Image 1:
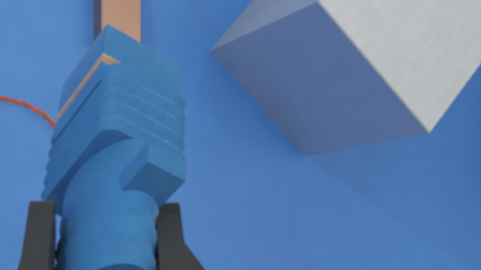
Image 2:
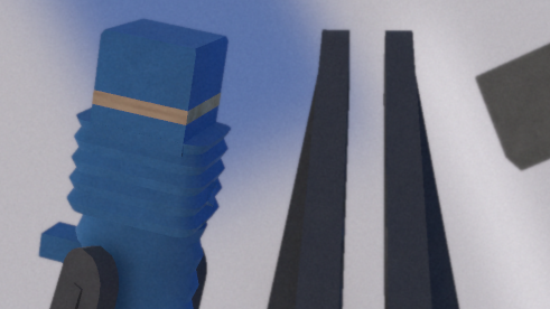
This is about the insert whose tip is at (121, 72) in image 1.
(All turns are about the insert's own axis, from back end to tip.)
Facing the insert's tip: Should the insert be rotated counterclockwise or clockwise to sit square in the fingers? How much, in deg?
clockwise, 31 degrees
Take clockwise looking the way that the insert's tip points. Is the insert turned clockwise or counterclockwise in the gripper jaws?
clockwise
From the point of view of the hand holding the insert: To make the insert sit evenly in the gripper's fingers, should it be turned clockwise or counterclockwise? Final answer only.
counterclockwise
